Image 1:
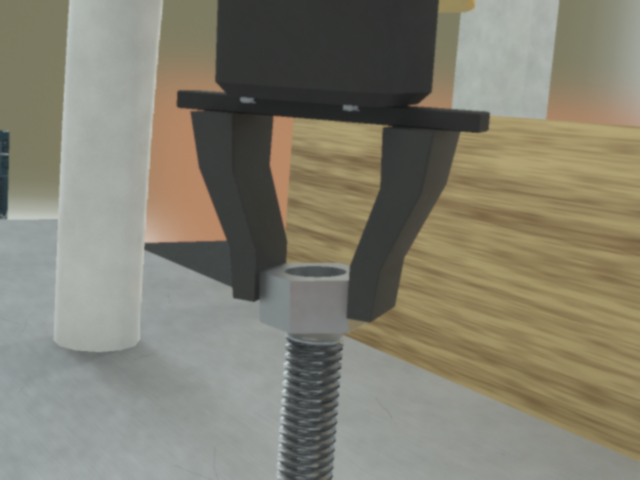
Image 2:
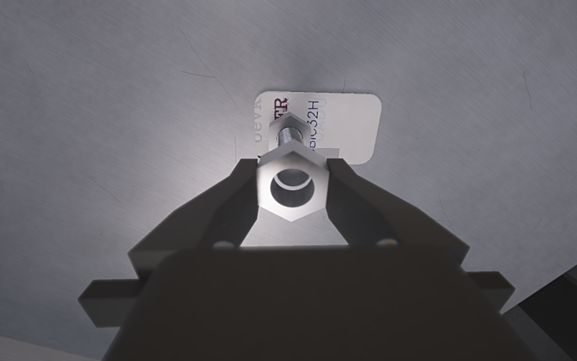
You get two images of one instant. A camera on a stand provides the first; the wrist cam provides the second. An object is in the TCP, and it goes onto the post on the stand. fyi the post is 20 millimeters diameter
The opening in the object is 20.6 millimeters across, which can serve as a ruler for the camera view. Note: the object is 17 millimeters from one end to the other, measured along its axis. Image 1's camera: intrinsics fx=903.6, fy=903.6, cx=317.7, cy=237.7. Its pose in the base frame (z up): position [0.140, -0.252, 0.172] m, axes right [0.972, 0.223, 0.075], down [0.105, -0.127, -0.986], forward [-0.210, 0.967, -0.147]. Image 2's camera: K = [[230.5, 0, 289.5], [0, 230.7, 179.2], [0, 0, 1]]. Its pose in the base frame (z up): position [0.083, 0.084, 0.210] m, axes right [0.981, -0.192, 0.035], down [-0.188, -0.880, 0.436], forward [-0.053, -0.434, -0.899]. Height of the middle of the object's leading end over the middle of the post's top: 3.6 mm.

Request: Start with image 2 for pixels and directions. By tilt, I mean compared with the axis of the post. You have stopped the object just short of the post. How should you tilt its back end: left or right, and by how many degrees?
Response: Right, 3.6°

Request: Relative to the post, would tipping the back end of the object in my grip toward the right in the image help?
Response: Yes
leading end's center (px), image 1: (315, 321)
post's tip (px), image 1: (315, 333)
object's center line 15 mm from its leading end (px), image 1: (315, 277)
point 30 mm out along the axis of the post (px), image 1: (322, 244)
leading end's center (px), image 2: (292, 172)
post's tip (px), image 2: (293, 171)
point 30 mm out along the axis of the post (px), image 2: (296, 200)
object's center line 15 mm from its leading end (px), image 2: (292, 186)
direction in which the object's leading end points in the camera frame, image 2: [0.03, -0.46, 0.89]
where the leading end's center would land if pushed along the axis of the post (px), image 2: (292, 170)
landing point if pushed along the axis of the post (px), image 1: (314, 332)
